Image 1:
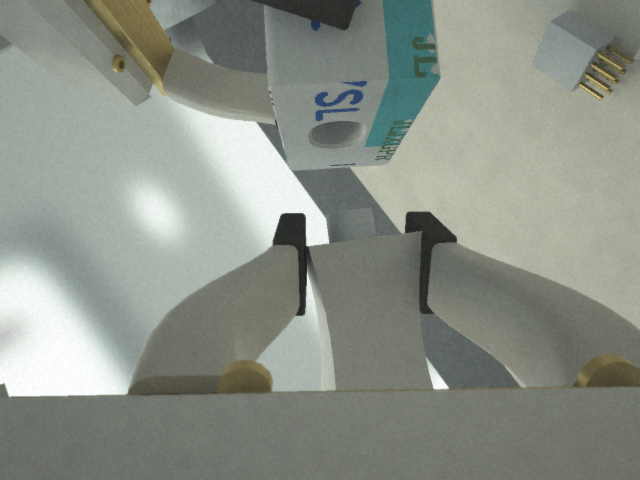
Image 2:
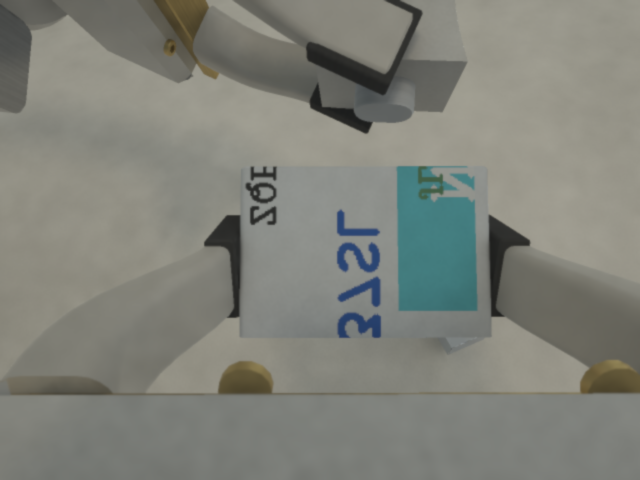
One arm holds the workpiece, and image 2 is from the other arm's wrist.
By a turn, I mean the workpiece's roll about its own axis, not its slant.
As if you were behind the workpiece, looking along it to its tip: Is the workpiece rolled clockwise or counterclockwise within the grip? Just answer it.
Clockwise
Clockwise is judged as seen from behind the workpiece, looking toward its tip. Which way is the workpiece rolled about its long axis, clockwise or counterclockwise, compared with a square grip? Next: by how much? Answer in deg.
6 degrees clockwise
